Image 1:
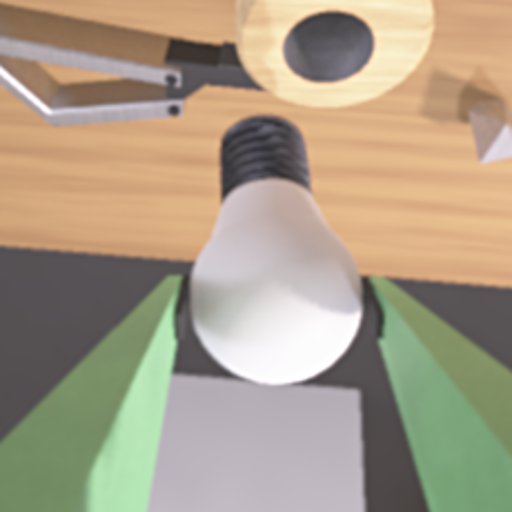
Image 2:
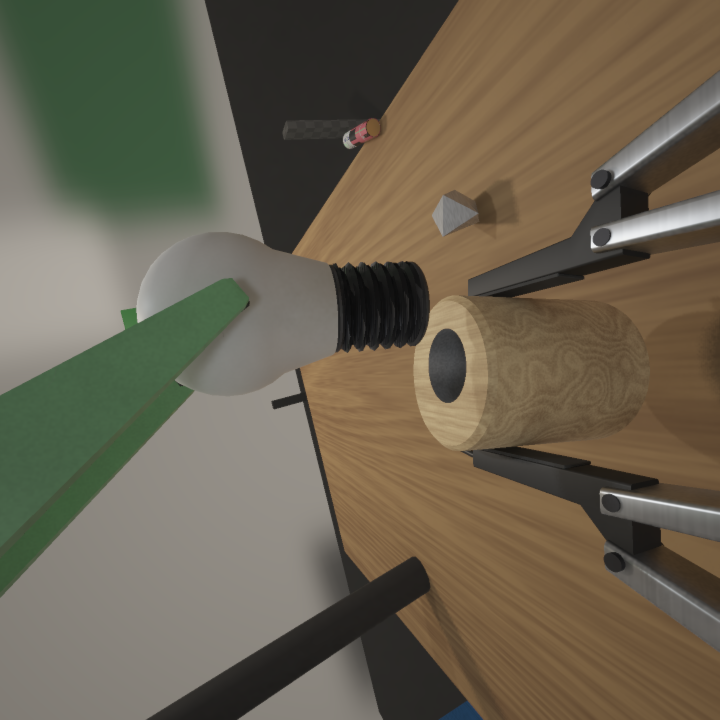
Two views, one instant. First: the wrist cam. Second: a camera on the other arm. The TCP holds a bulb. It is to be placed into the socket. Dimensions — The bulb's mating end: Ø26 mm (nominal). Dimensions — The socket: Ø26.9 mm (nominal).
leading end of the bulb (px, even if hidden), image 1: (262,145)
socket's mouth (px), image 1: (328,48)
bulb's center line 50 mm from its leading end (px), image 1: (274,283)
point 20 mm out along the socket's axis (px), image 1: (332,99)
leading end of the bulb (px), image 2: (413,304)
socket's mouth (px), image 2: (445,365)
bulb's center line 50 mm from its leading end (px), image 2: (241,315)
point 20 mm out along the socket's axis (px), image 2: (394,366)
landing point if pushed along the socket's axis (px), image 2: (473,305)
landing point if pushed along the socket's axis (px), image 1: (261,94)

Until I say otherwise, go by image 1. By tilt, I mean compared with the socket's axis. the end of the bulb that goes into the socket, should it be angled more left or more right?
right

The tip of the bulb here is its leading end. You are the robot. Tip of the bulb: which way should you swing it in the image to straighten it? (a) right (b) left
a

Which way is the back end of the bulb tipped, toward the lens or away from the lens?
Toward the lens

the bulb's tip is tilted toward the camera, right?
no

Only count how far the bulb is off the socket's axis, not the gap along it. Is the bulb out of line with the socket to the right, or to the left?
left

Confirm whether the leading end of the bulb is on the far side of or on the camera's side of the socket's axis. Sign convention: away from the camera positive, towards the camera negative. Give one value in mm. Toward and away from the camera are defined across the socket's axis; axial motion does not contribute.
16.0

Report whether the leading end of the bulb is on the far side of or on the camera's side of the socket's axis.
far side
